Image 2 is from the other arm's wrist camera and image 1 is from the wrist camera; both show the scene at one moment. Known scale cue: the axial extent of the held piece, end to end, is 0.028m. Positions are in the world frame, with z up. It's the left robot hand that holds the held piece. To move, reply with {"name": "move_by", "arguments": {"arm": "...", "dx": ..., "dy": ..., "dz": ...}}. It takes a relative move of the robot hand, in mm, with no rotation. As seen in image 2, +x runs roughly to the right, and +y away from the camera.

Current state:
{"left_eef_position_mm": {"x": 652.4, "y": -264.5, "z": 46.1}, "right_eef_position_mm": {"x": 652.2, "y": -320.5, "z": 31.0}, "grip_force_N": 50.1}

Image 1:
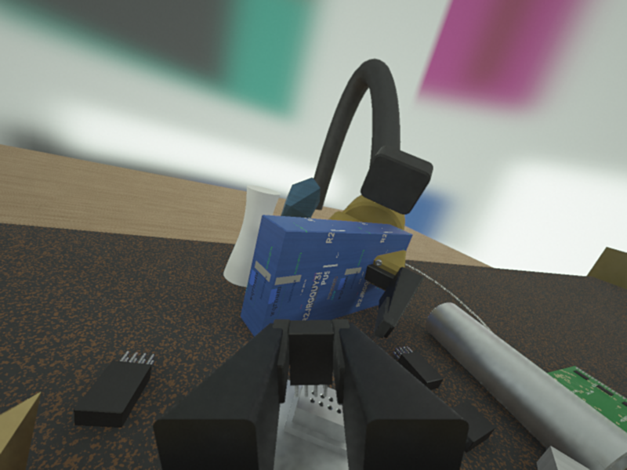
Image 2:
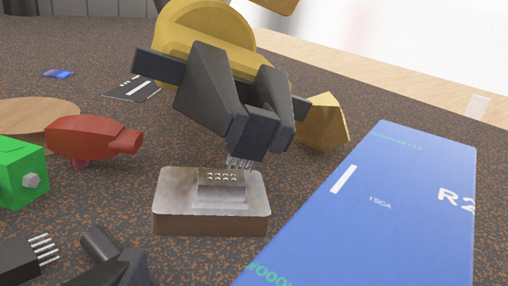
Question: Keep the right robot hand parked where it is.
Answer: {"name": "move_by", "arguments": {"arm": "right", "dx": 0.0, "dy": 0.0, "dz": 0.0}}

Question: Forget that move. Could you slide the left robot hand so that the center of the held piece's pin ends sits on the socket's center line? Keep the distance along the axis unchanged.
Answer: {"name": "move_by", "arguments": {"arm": "left", "dx": -6.6, "dy": -2.8, "dz": 0.0}}
